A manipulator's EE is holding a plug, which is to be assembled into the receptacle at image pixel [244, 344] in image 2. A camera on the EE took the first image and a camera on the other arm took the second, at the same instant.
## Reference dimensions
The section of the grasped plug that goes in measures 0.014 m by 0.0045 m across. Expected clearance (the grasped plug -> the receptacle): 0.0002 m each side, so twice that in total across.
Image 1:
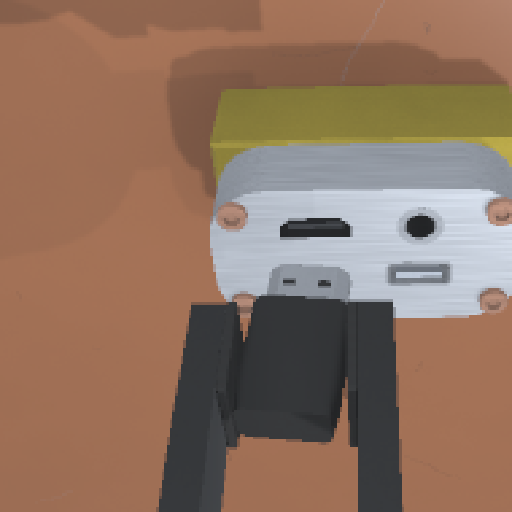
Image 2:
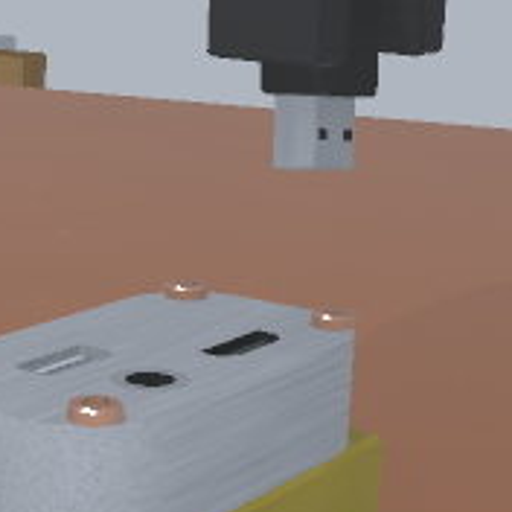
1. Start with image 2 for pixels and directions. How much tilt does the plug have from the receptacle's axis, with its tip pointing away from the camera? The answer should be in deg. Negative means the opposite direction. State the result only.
-8
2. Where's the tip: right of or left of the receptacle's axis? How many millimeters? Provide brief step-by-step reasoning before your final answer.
Tip at (318, 169), receptacle at (244, 344)
Gap along the axis ≈ 24.5 mm
Pushed straight in, it lands at (307, 359)
Its miss has a component of 63.7 px right
Scale that way ≈ 7.7 px/mm
Offset = 63.7 / 7.7 = 8.3 mm
Answer: 8.3 mm right
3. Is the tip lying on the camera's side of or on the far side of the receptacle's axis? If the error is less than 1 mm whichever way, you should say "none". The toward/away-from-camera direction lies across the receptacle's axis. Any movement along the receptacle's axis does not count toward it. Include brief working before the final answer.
Image 2: tip at (318, 169), receptacle at (244, 344)
Image 1: tip at (311, 272), receptacle at (315, 228)
Let g be the gap along the axis, d the offset away from image 2's camera, and s the offset to the right in image 2
s ≈ 8.3 mm
In image 2 it looks 22.0 mm out along the axis: 0.96 g + 0.26 d - 0.01 s = 22.0
In image 1 it looks -0.3 mm across the axis (right is positive): -0.81 d - 0.59 s = -0.3
Solving: g = 24.5 mm, d = -5.7 mm
Answer: Camera's side
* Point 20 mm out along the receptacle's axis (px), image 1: (311, 296)
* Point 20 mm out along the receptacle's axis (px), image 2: (251, 193)
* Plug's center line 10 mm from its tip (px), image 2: (320, 87)
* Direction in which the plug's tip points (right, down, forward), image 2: [-0.02, 0.99, 0.15]
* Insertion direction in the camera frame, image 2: [-0.05, 0.96, 0.29]
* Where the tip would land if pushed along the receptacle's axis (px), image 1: (316, 188)
